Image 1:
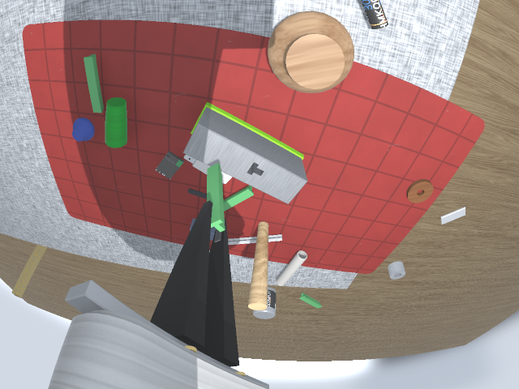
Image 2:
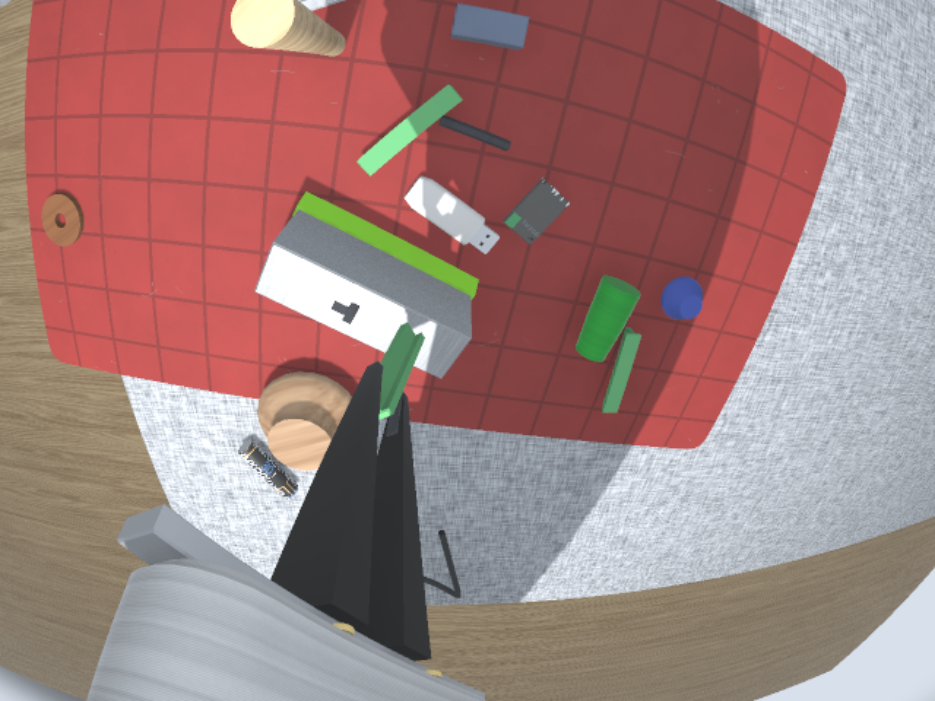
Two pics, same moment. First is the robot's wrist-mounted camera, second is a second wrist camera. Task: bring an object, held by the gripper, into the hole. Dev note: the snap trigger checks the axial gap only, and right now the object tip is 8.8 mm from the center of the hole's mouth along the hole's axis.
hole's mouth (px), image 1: (256,170)
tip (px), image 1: (216,169)
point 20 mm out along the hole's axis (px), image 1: (256,184)
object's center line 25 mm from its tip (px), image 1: (216,191)
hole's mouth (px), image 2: (344,310)
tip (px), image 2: (410,332)
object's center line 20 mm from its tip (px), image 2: (399,354)
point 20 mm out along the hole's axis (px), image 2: (334,335)
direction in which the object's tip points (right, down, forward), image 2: [0.13, -0.49, 0.86]
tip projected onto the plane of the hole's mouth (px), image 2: (411,321)
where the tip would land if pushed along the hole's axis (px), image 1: (217,163)
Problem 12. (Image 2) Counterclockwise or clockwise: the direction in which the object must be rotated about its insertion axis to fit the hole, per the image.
counterclockwise
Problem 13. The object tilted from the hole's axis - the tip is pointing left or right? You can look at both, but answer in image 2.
right
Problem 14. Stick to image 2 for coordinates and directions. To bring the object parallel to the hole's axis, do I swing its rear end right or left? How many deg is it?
right, 9°
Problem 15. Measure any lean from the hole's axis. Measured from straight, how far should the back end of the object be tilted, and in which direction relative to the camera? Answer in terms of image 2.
5°, away from the camera
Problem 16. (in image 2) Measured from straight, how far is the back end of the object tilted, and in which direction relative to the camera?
5°, toward the camera
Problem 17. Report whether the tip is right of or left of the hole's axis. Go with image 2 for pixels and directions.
right
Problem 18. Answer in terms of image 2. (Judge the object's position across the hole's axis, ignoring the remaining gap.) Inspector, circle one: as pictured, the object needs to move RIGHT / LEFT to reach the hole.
Left
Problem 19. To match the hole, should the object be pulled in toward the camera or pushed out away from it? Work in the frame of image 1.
Pushed out
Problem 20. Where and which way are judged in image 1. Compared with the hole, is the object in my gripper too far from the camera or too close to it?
It's too close to the camera.
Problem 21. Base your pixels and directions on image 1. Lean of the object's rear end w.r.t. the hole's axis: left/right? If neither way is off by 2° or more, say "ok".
right
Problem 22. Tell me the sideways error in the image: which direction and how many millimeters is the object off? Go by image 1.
Left, 31.6 mm
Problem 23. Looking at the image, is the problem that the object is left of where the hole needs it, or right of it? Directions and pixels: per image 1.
It's left of it.
